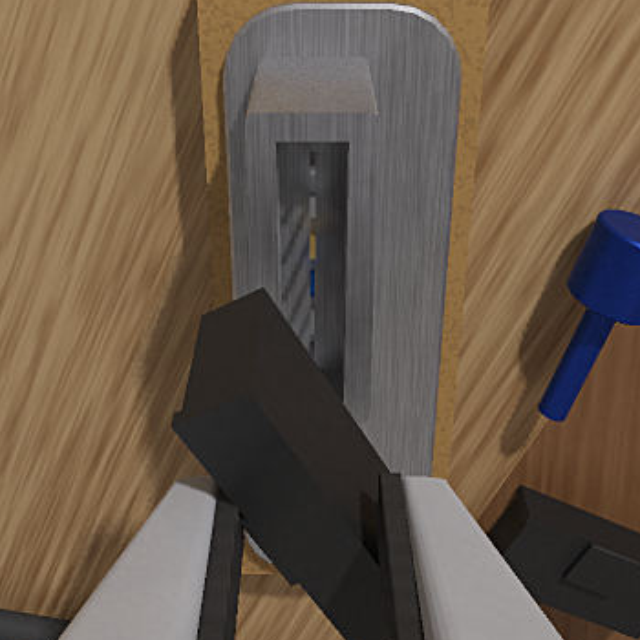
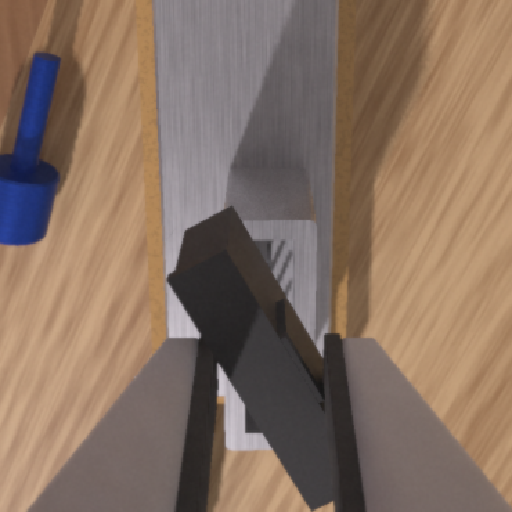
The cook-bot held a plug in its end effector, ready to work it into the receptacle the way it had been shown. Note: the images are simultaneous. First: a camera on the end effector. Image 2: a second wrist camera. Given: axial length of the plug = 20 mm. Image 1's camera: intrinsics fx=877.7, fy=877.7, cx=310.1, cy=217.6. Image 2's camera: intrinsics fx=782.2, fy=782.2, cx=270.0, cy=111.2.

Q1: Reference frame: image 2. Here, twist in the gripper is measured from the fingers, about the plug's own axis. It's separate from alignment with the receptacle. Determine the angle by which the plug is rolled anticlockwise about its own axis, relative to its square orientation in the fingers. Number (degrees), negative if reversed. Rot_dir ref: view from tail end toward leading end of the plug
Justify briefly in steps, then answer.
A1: Across its leading end, its midline runs from (245,328) to (292,305)
Square in the fingers, that would run from (242,317) to (295,316)
So it's rolled about 29° anticlockwise
So: 29
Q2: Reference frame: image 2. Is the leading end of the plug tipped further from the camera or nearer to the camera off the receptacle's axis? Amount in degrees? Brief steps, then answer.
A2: Leading end at (268,317)
10 mm back along its center line: (269,348)
If it were straight, that would be at (269,352)
The difference has a component of 3.6 px nearer to the camera
At about 5.89 px/mm, that's 3.6 / 5.89 = 0.6 mm
Its tail end leans asin(0.6 / 10) = 3° that way, so its leading end points further from the camera
So: 3° further
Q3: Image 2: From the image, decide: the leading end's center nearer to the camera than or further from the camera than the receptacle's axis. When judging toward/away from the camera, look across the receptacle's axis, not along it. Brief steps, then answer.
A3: Image 2: leading end at (268,317), receptacle at (269,340)
Image 1: leading end at (312,412), receptacle at (312,281)
Let g be the gap along the axis, d the offset away from image 2's camera, and s the offset to the right in image 2
s ≈ 0.0 mm
In image 2 it looks -3.6 mm out along the axis: 0.54 g + 0.84 d = -3.6
In image 1 it looks 16.5 mm out along the axis: 0.49 g - 0.87 d + 0.01 s = 16.5
Solving: g = 12.2 mm, d = -12.1 mm
So: nearer
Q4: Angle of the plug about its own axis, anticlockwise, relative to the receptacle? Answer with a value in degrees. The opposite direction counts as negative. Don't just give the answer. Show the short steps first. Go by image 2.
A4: Across its leading end, its midline runs from (245,328) to (292,305)
Matched to the receptacle, that would run from (242,317) to (295,316)
So it's rolled about 29° anticlockwise
So: 29
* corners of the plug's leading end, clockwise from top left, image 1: (201,314), (263,285), (410,499), (353,520)
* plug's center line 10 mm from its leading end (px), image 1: (311,471)
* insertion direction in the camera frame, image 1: [0.01, -0.43, 0.90]
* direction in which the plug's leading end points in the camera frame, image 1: [0.01, -0.48, 0.88]
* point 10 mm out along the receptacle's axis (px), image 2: (269,373)
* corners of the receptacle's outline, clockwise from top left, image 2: (243,240), (295,240), (293,433), (245,433)
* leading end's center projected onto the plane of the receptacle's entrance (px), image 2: (268,280)
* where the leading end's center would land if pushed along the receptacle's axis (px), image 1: (312,357)
